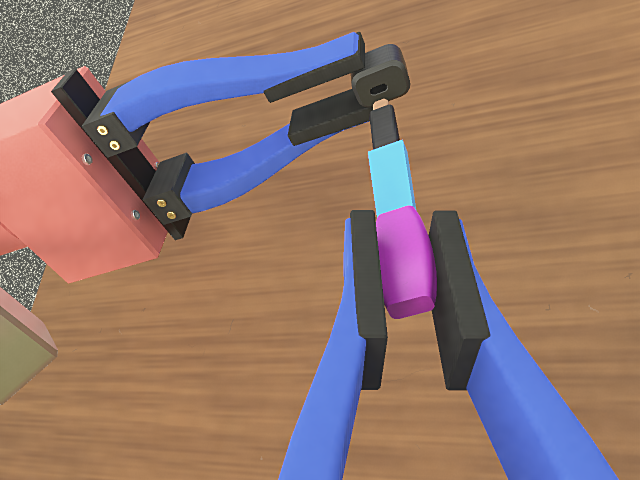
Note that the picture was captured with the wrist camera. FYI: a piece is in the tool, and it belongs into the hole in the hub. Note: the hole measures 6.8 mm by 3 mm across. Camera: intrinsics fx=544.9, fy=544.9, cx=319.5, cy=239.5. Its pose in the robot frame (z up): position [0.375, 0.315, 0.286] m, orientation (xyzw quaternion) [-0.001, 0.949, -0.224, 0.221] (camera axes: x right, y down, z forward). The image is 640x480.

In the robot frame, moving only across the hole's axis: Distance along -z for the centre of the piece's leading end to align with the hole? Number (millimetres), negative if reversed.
-0.1

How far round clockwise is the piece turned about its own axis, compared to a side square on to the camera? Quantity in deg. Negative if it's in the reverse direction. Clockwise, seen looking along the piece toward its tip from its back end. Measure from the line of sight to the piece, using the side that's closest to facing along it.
-12

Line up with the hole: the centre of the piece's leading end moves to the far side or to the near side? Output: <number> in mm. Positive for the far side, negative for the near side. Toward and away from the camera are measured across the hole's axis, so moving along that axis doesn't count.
-0.1

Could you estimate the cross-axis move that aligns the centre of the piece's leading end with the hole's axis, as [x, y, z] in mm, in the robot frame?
[-0.1, -0.1, 0.1]

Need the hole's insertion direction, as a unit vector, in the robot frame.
[0.23, -0.92, -0.30]

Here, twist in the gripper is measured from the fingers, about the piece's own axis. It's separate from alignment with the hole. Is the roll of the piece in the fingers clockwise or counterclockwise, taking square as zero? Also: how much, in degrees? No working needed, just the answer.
counterclockwise, 24 degrees

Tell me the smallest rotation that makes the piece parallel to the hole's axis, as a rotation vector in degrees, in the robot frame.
[1, 0, 0]

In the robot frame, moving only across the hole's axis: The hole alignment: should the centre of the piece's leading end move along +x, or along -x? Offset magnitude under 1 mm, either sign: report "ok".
ok
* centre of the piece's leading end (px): (380, 102)
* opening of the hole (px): (378, 89)
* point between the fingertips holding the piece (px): (399, 238)
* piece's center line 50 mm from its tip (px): (392, 184)

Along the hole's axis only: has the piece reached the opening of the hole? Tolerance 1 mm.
no
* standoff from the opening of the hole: 9.4 mm
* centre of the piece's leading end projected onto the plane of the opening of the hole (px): (378, 90)
